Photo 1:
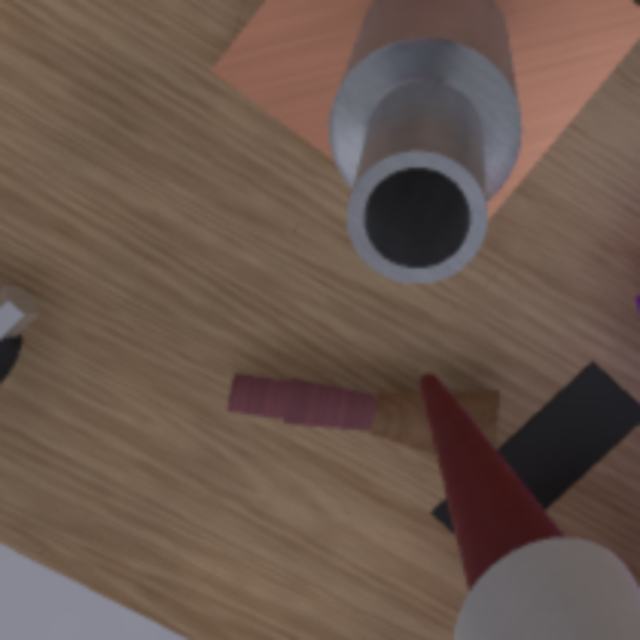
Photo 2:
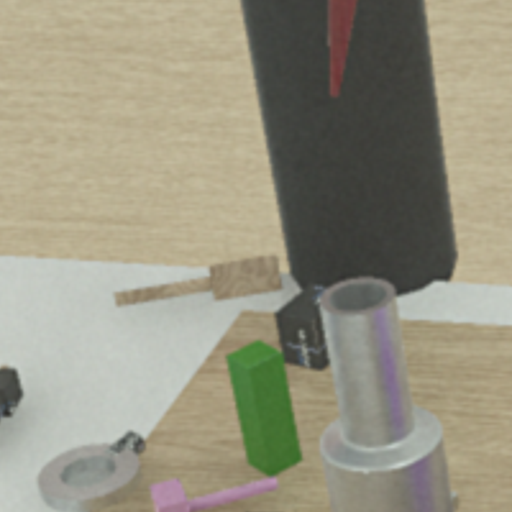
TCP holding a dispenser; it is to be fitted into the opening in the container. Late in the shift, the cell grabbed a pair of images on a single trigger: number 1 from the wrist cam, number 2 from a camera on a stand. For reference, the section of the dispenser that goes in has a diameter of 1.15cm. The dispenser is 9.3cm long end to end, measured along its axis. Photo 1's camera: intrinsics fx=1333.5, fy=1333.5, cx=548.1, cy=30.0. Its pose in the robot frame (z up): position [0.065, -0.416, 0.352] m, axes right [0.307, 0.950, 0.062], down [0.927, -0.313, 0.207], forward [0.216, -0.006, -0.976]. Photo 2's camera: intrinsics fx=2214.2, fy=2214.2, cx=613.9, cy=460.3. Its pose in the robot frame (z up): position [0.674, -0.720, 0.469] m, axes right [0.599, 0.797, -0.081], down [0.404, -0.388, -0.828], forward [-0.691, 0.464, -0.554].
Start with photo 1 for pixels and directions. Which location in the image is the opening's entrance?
(417, 218)

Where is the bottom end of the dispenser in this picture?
(428, 381)

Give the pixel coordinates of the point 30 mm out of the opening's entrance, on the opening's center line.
(410, 289)

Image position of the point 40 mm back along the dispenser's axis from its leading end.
(521, 572)

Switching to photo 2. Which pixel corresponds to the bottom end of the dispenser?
(334, 94)

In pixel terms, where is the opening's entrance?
(357, 296)

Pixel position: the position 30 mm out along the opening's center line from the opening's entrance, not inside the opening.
(342, 209)

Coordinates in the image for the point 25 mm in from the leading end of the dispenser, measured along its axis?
(341, 12)

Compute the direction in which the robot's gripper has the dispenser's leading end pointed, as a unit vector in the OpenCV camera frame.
[-0.14, 0.87, 0.48]

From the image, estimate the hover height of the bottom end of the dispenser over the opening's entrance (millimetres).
65.4 mm

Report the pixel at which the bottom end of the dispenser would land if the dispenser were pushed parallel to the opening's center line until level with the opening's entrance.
(366, 289)

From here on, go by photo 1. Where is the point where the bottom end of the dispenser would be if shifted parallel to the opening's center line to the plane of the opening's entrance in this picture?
(438, 199)

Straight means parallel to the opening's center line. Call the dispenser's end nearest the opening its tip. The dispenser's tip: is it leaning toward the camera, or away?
away

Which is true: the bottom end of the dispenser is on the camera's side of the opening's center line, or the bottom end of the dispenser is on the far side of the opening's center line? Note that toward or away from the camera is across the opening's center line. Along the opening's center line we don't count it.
camera's side

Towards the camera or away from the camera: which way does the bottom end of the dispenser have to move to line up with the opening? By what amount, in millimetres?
away, 3.5 mm

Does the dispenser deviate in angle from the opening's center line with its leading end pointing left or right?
left

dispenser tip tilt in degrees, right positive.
-13

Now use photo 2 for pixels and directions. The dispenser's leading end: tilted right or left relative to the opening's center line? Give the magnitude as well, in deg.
left, 13°
